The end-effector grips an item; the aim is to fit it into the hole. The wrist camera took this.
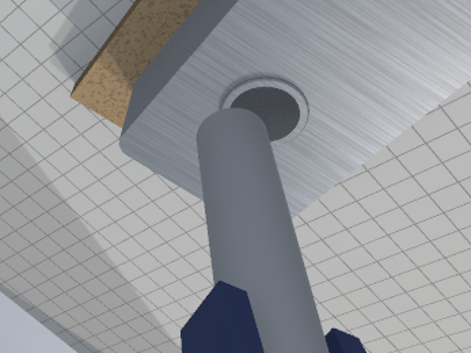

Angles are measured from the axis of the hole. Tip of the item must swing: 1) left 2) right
2
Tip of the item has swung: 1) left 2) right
1
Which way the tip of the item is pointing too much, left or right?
It points too much to the left.
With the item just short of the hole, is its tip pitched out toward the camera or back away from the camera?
Back away from the camera
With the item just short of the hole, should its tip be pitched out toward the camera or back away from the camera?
Out toward the camera
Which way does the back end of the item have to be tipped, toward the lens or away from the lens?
Away from the lens
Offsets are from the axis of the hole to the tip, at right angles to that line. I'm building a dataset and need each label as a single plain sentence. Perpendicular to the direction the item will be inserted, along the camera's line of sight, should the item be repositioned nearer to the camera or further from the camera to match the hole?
It should be repositioned further from the camera.
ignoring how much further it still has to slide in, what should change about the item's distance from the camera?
make it farther
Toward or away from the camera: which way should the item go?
Away from the camera
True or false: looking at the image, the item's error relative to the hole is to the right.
False
